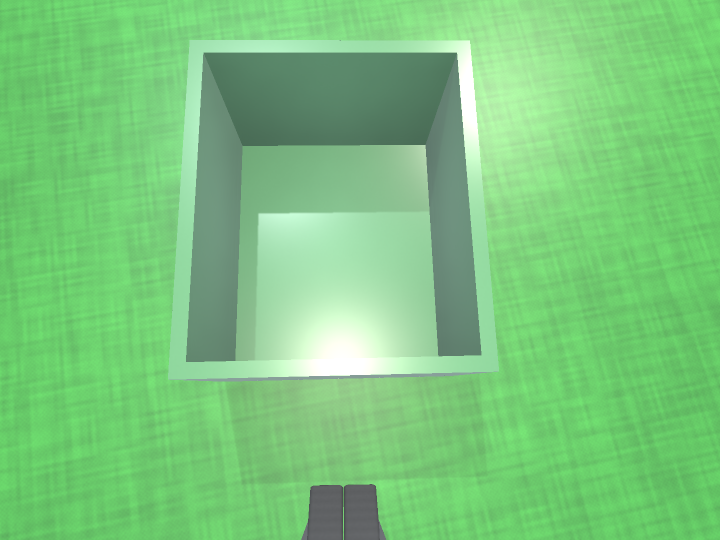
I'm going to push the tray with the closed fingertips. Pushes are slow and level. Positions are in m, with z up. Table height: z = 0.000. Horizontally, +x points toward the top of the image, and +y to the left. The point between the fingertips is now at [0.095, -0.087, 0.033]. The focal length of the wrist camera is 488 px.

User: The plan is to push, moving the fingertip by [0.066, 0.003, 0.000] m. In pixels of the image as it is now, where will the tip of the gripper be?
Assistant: [335, 261]

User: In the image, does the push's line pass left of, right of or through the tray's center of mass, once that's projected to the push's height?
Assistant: Through it

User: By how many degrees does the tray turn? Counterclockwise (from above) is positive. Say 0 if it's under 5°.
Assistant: 0
